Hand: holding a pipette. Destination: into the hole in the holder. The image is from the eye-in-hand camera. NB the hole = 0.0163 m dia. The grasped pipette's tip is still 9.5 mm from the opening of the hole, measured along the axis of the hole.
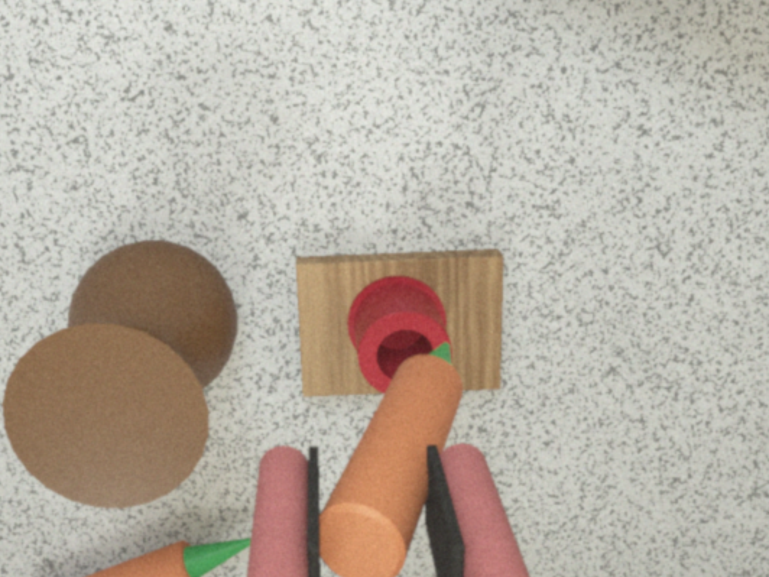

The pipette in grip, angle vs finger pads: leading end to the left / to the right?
right
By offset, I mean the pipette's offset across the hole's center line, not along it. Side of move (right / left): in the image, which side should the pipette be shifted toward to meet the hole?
Left
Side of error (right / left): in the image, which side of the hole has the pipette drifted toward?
Right
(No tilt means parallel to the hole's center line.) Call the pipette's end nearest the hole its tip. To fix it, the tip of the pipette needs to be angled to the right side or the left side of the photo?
It needs to be angled to the left side.
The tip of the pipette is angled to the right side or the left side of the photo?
It is angled to the right side.
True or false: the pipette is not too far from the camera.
True
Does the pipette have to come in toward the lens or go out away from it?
out
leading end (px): (445, 346)
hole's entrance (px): (405, 356)
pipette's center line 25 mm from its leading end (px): (427, 388)
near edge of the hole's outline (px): (396, 330)
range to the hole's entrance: 23.2 cm
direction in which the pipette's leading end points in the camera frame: [0.33, -0.29, 0.90]
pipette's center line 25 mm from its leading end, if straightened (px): (462, 388)
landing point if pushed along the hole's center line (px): (440, 332)
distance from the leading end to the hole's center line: 1.21 cm
